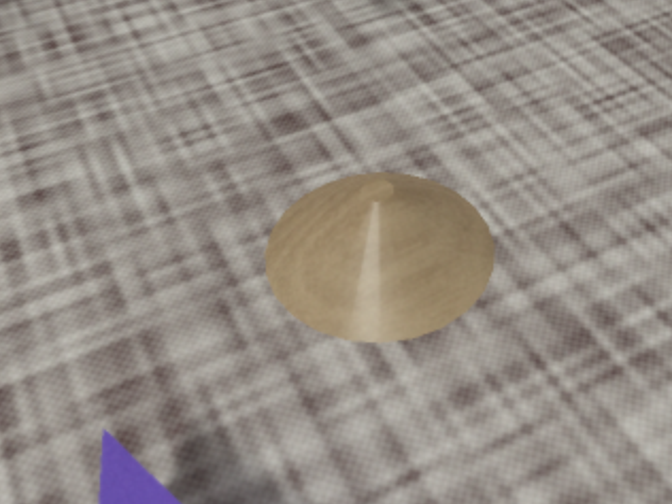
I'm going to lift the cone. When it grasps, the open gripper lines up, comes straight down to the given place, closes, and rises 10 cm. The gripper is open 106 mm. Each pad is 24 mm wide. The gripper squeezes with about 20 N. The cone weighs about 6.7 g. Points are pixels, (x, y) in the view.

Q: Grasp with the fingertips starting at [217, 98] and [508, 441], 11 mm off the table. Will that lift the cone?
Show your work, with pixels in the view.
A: Way in: clear.
The fingers overlap it by 6 mm from their tips.
They meet a corner or a slope.
That's too steep for friction to hold.
Answer: No.
